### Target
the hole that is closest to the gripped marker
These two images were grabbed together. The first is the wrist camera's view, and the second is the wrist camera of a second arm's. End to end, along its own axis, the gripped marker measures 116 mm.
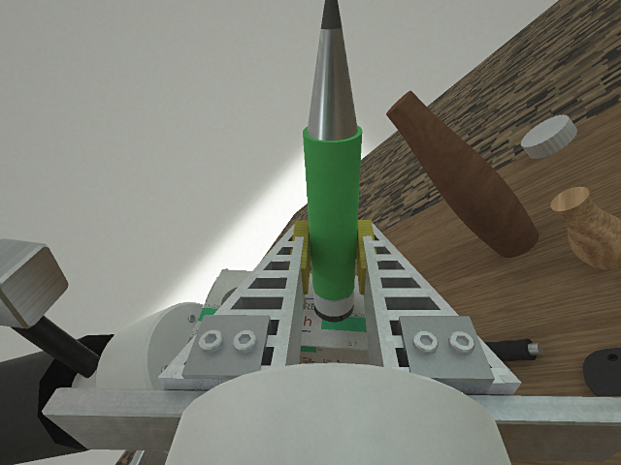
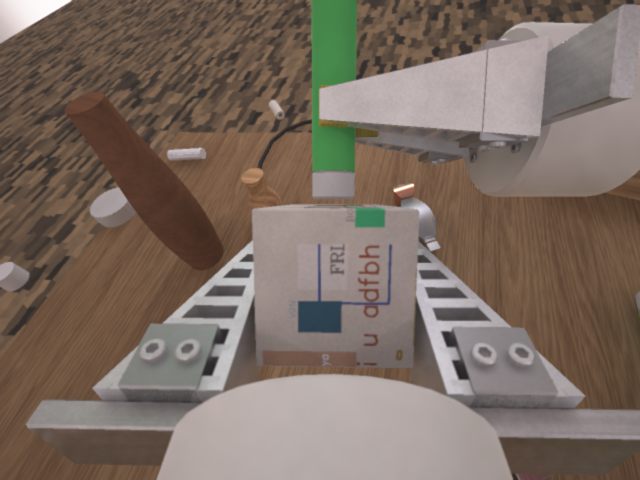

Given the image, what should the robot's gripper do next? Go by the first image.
It's lined up and straight, so slide it straight in.
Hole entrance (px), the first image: (333, 305)
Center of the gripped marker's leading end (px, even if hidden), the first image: (333, 301)
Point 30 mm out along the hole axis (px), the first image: (333, 258)
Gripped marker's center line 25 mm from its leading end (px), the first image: (333, 262)
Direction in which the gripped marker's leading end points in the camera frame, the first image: [0.04, 0.78, 0.63]
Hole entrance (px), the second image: (333, 205)
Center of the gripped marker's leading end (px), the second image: (333, 199)
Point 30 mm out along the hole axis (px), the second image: (333, 134)
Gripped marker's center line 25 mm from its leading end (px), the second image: (333, 139)
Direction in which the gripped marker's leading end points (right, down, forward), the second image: [0.00, 0.99, 0.14]
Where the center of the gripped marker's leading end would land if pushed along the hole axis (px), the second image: (333, 205)
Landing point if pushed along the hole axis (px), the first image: (333, 305)
